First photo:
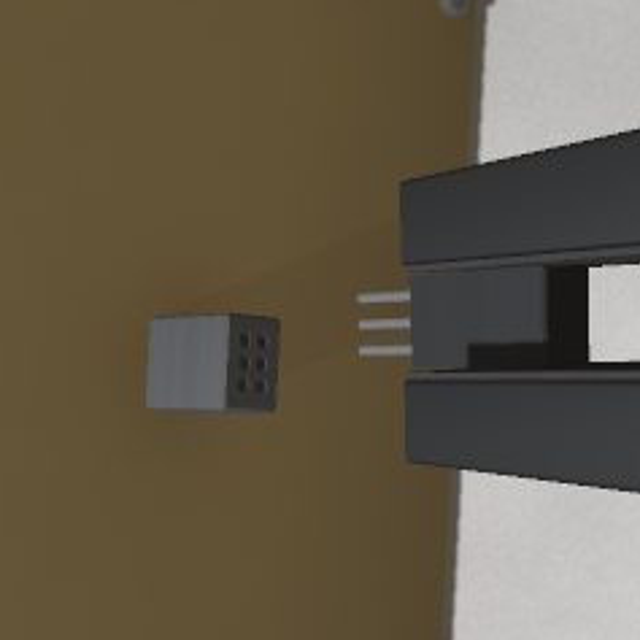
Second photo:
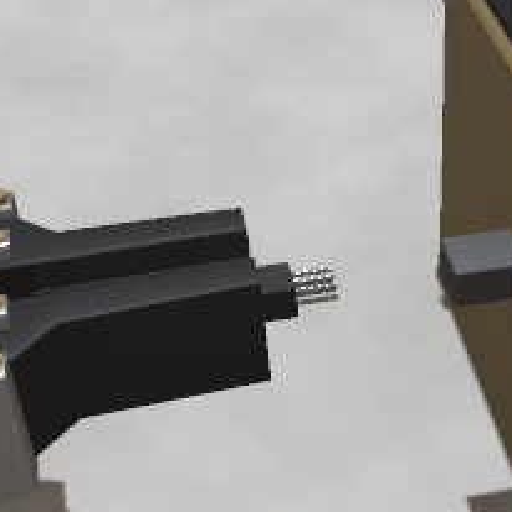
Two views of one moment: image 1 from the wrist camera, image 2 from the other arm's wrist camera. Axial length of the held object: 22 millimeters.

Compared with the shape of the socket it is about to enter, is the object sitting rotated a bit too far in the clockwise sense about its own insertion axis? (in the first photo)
No
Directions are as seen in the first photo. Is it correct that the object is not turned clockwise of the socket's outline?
Yes
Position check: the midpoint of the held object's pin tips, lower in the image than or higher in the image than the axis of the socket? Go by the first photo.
higher
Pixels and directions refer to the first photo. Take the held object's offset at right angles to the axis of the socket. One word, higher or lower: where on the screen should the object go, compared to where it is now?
lower
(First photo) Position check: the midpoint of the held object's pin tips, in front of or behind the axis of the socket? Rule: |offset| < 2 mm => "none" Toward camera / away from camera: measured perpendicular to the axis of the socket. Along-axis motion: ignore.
in front
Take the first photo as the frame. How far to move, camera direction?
4.5 mm away from the camera.
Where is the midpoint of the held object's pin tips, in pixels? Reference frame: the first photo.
(371, 324)
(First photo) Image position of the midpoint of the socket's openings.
(253, 363)
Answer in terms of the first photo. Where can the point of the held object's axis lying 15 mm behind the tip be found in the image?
(498, 318)
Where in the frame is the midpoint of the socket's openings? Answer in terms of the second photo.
(447, 273)
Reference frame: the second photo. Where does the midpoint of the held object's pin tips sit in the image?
(334, 282)
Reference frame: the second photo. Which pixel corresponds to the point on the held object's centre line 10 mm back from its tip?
(278, 291)
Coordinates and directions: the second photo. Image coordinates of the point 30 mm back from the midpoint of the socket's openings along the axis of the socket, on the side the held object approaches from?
(286, 297)
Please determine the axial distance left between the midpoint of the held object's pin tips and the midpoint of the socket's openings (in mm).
21.7
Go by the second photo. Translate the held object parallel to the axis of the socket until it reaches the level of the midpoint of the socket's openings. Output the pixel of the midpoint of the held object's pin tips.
(453, 264)
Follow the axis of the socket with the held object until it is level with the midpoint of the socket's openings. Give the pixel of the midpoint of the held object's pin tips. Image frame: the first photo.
(221, 330)
